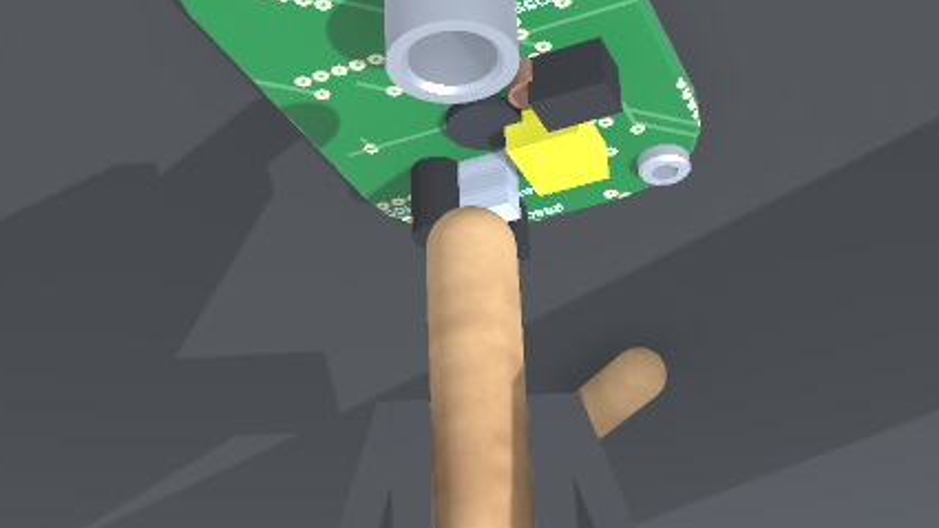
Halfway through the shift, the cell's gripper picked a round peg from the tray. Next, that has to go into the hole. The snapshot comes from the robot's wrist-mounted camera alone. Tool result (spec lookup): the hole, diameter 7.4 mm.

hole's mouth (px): [452, 63]
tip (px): [469, 213]
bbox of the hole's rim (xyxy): [407, 34, 498, 90]
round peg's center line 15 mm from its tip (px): [477, 384]
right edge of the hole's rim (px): [498, 61]
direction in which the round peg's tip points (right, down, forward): [-0.06, -0.88, 0.46]
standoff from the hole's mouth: 12.6 mm
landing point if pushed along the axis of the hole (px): [463, 84]
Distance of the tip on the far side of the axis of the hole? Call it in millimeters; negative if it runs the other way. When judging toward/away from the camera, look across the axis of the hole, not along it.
2.9
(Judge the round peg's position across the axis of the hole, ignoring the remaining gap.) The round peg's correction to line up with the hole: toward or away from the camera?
Toward
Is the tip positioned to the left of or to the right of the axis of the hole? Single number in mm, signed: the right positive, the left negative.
0.8
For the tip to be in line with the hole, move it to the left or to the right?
left
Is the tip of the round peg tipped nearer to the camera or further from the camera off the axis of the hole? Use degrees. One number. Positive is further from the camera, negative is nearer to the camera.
0
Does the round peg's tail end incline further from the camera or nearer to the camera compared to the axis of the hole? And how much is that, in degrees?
0°
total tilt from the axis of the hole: 0°
